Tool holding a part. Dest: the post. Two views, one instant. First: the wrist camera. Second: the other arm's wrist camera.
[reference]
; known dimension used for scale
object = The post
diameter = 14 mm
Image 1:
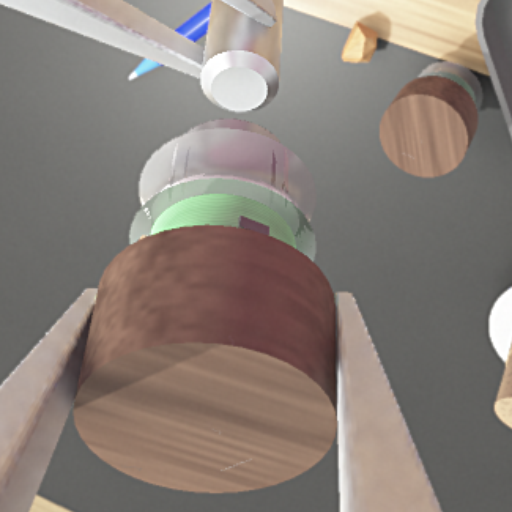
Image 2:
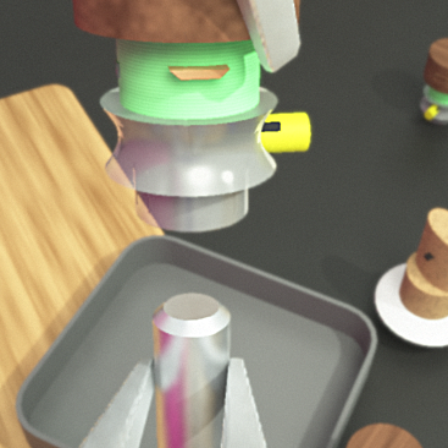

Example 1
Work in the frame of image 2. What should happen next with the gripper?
It's lined up and straight, so guide it straight on.
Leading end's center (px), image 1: [231, 162]
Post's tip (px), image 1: [239, 89]
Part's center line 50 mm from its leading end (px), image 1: [205, 423]
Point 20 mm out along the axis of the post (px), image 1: [231, 165]
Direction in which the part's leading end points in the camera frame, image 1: [0.01, -0.68, 0.73]
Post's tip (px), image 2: [191, 306]
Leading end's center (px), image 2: [191, 209]
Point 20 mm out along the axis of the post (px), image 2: [190, 203]
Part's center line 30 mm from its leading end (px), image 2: [188, 26]
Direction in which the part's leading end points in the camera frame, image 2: [-0.02, 0.89, 0.46]
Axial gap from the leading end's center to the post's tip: 18.9 mm
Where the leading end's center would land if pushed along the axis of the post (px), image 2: [192, 306]
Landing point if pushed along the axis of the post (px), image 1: [238, 90]
